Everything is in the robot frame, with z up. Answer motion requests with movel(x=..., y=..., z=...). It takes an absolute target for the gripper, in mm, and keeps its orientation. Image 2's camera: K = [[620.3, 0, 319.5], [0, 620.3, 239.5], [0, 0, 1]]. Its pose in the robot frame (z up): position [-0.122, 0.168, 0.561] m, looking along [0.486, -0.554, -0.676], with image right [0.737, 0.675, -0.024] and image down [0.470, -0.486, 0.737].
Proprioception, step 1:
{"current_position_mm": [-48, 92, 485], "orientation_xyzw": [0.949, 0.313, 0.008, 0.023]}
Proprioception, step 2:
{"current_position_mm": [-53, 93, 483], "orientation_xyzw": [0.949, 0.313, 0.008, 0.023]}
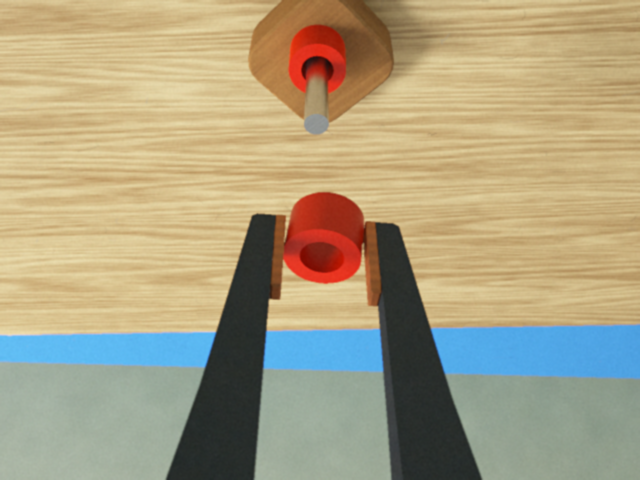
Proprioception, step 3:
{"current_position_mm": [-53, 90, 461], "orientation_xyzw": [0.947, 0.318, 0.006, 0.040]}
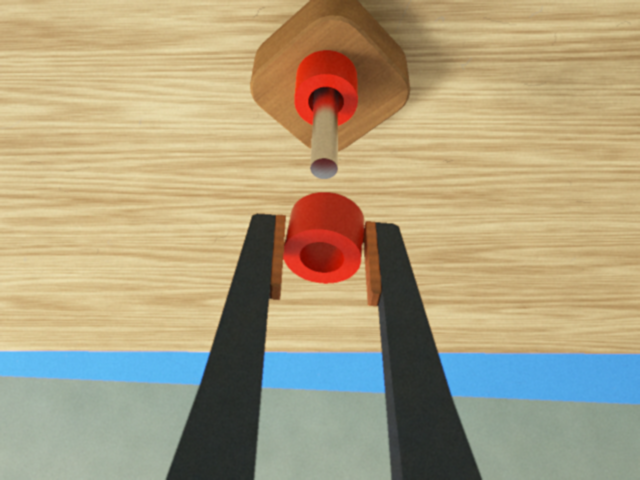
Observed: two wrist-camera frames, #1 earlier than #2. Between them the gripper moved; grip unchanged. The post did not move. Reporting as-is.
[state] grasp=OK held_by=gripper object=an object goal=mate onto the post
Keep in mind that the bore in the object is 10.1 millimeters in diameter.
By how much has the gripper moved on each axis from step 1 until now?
[-5, -2, -24]
